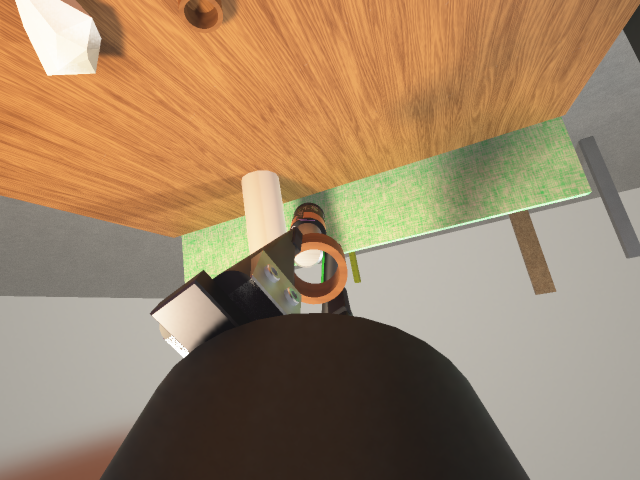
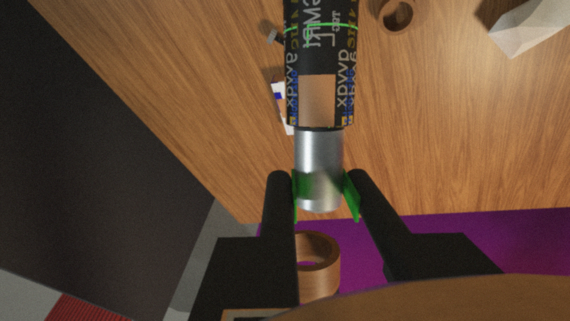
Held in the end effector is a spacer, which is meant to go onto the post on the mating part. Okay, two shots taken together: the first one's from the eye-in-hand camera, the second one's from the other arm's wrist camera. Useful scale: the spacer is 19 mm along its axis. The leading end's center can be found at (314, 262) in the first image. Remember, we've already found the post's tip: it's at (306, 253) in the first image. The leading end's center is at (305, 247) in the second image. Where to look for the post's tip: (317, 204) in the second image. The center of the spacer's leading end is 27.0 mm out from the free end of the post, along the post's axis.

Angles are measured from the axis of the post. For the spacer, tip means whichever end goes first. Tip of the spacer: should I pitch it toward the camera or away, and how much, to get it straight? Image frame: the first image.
Toward, 2°
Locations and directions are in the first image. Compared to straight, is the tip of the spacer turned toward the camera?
No
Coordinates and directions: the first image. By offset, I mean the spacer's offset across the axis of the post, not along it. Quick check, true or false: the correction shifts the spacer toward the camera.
False
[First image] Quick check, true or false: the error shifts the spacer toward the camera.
True
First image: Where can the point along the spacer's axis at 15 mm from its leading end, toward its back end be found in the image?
(314, 271)
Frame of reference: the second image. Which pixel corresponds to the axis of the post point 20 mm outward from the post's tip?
(317, 240)
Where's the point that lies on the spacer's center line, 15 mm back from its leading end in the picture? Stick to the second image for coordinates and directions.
(306, 271)
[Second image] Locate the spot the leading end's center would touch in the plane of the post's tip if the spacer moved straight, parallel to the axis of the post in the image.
(305, 201)
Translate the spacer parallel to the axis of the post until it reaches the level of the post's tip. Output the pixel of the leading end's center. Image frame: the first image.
(314, 247)
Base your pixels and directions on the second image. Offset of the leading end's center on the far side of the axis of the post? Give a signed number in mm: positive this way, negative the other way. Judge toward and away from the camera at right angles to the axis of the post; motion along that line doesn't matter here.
4.0
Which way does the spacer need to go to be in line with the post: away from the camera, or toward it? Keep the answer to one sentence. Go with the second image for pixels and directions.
It needs to go toward the camera.
